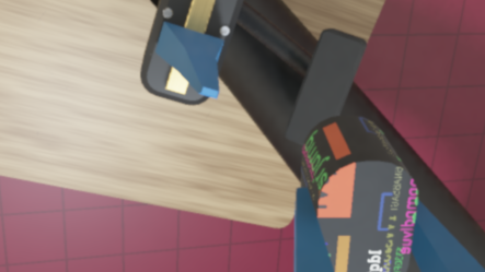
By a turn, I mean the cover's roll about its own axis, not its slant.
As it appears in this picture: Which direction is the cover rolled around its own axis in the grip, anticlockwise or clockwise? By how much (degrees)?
0.0°
